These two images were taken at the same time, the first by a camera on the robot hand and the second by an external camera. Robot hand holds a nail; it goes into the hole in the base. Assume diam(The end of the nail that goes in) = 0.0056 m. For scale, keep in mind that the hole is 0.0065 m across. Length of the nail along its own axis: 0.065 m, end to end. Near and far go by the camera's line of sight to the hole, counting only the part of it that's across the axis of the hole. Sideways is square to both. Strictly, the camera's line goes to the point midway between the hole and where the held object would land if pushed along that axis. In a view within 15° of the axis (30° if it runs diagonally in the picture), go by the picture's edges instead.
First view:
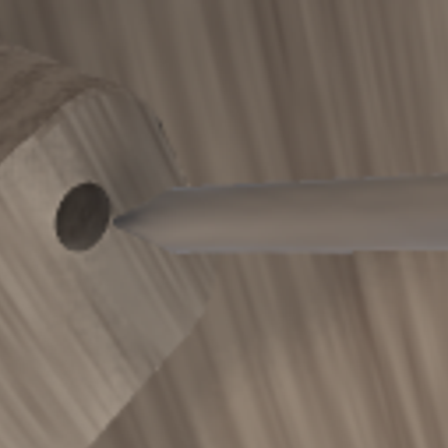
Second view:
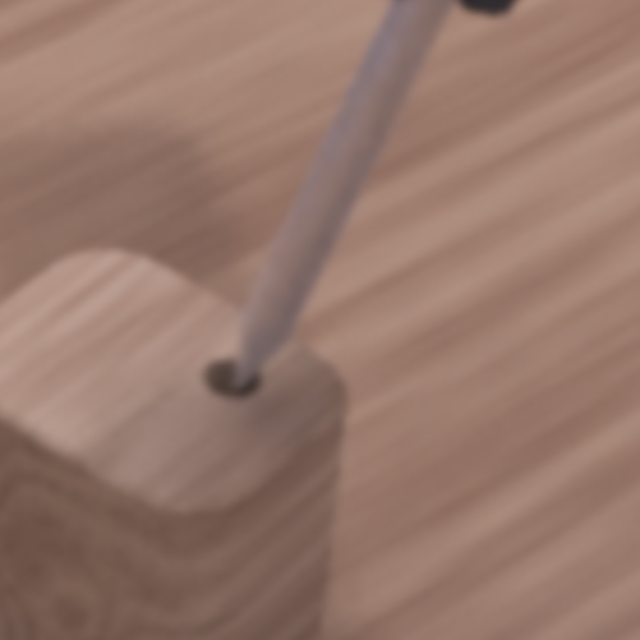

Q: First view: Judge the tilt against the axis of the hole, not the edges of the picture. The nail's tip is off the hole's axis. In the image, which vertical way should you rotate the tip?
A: Up

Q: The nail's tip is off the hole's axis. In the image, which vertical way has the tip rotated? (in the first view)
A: Down

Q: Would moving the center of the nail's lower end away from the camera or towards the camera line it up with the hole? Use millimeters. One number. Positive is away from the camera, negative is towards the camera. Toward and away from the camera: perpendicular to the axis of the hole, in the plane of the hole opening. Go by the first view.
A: -2.7

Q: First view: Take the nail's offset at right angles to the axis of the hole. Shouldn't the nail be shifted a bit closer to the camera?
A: Yes
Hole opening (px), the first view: [83, 217]
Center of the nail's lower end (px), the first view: [116, 222]
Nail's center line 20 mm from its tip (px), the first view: [268, 217]
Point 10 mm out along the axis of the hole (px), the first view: [150, 250]
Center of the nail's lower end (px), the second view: [236, 386]
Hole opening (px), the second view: [232, 378]
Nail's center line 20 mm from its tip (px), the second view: [307, 240]
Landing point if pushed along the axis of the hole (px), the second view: [236, 396]
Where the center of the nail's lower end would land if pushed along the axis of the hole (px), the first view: [107, 217]

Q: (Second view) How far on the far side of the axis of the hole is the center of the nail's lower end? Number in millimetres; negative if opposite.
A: -2.8

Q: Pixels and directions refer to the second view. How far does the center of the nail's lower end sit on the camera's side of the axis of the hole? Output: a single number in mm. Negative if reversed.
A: 2.8
